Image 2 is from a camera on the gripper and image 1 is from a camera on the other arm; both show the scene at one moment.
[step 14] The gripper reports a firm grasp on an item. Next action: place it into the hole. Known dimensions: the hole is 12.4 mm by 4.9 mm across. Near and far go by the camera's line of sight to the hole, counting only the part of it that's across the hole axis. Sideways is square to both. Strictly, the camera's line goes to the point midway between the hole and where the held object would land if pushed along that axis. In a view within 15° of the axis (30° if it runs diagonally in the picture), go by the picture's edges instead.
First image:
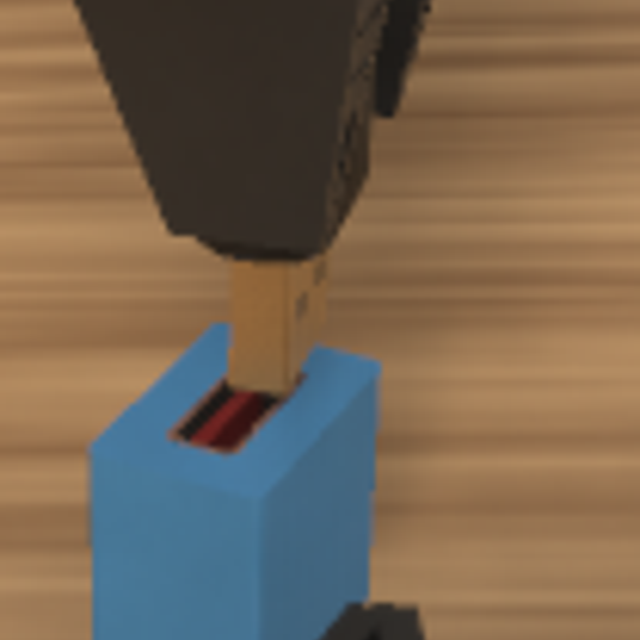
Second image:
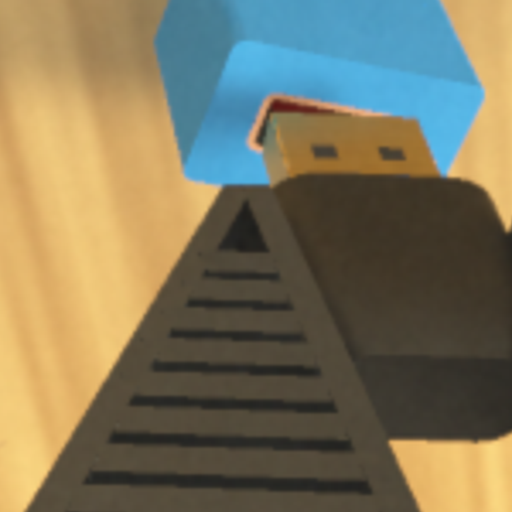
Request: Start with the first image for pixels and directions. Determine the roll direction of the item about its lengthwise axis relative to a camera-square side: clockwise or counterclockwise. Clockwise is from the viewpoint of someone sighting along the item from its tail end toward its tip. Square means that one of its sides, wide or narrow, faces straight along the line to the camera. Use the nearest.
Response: clockwise

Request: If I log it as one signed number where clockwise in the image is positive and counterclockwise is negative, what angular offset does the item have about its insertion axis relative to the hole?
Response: -11°

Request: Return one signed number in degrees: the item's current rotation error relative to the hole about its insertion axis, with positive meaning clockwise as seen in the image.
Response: -11
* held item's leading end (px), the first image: (278, 354)
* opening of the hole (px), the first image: (237, 406)
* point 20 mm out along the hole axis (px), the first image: (242, 163)
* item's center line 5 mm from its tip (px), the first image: (280, 294)
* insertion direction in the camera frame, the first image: [0.04, 0.81, 0.58]
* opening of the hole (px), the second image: (331, 134)
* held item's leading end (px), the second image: (338, 136)
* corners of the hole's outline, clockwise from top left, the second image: (272, 97), (412, 124), (389, 170), (252, 144)
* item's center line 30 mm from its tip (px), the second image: (424, 380)
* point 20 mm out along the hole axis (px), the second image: (383, 281)
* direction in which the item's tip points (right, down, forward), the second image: [0.04, -0.59, 0.81]
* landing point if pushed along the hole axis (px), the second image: (328, 106)
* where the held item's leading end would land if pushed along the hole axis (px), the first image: (276, 406)

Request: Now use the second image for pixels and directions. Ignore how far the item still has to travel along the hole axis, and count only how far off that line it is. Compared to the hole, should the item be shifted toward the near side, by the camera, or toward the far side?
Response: Toward the far side, 2.9 mm.

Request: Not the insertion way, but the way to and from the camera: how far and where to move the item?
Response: 2.9 mm farther from the camera
